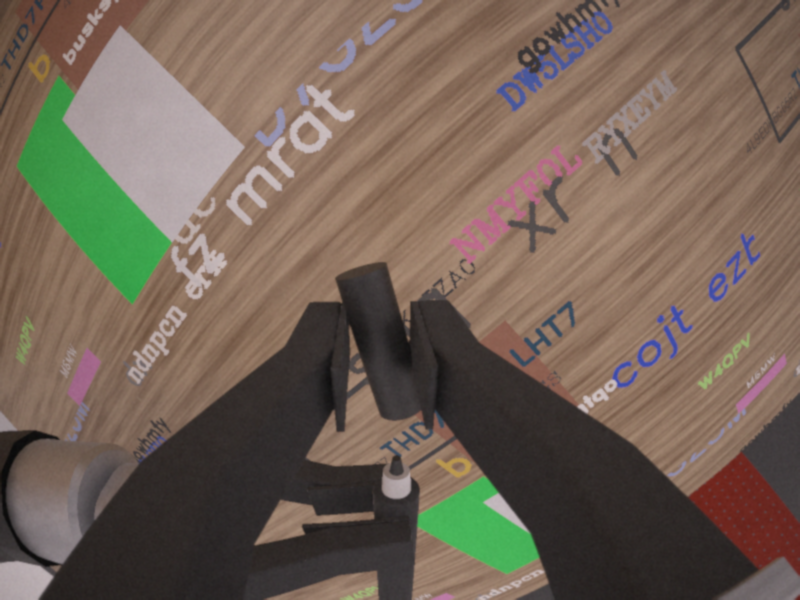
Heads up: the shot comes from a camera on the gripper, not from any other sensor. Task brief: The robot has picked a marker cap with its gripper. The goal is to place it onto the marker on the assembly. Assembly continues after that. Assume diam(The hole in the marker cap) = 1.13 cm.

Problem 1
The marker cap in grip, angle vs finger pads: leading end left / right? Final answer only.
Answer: Right

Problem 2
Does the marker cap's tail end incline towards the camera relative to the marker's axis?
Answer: No

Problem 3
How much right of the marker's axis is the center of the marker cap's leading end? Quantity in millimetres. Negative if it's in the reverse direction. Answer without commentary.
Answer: 1.6

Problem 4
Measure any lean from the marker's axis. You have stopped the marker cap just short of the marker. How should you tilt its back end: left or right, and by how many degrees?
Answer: Right, 16°

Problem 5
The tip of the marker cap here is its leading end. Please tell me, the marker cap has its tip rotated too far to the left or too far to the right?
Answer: Too far to the right.

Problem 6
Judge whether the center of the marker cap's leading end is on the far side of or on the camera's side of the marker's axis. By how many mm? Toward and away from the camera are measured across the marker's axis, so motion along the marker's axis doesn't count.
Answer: 0.1 mm to the far side

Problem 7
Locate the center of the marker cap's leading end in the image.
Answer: (402, 407)

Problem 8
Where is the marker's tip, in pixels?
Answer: (396, 458)

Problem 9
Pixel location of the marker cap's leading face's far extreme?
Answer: (402, 395)

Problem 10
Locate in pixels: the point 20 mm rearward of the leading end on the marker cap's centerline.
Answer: (384, 349)

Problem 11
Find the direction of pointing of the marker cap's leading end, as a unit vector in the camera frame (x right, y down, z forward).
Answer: [0.26, 0.93, 0.27]

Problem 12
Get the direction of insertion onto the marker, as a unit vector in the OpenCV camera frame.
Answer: [-0.02, 0.94, 0.35]

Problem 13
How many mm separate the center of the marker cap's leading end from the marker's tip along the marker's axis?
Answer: 21.1 mm

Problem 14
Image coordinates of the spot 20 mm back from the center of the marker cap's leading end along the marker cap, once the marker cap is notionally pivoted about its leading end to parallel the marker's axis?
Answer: (403, 349)

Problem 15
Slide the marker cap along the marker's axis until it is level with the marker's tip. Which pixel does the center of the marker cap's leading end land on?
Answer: (401, 457)
